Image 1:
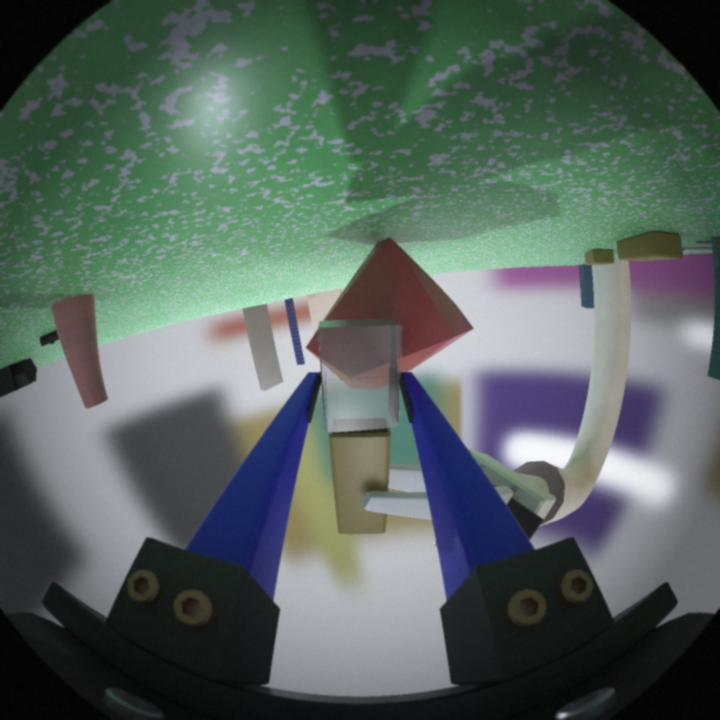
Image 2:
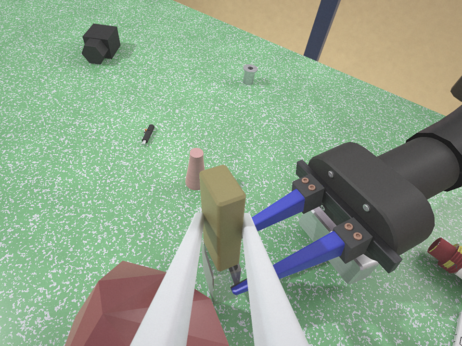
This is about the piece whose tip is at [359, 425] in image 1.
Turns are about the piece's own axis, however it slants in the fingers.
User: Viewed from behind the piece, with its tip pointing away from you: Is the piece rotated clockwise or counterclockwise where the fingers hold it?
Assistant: counterclockwise

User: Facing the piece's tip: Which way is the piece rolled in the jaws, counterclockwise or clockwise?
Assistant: clockwise
